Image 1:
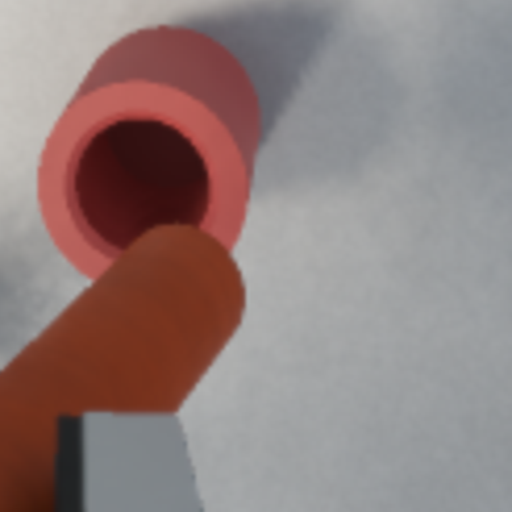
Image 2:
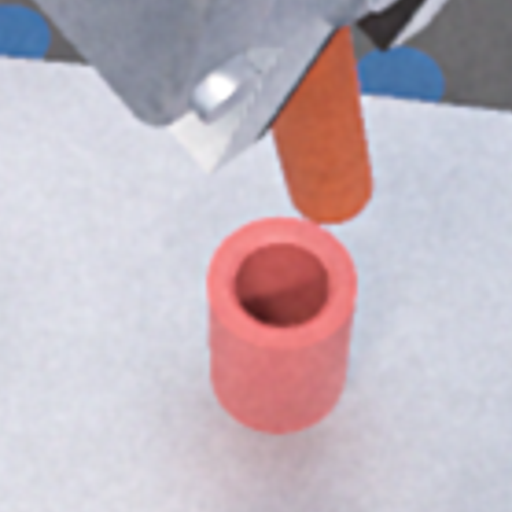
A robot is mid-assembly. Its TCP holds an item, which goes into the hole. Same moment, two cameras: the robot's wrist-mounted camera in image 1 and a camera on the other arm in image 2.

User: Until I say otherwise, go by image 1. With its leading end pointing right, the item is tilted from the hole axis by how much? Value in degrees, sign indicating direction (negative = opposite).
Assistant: +11
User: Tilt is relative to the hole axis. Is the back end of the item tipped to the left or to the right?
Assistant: left
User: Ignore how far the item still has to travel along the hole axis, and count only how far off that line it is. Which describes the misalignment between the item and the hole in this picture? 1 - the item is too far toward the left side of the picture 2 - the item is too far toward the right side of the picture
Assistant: 2
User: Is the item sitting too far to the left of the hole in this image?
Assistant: No
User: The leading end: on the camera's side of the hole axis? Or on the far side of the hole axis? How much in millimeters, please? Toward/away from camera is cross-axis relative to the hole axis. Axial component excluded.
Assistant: 0.4 mm to the far side
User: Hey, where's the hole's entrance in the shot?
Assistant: (141, 188)
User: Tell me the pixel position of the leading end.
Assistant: (184, 286)
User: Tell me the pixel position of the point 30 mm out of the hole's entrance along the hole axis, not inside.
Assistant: (91, 319)
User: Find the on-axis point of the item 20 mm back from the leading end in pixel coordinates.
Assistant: (93, 390)
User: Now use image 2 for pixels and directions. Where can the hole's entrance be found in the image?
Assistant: (282, 281)
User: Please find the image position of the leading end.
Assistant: (330, 187)
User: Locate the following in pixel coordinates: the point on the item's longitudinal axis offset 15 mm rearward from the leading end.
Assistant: (317, 126)
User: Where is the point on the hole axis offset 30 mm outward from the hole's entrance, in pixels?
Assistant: (288, 135)
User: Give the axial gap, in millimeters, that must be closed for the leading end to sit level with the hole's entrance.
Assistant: 16.7 mm
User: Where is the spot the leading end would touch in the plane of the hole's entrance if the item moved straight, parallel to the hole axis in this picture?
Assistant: (324, 264)
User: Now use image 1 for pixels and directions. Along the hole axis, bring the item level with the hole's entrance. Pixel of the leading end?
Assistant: (202, 217)
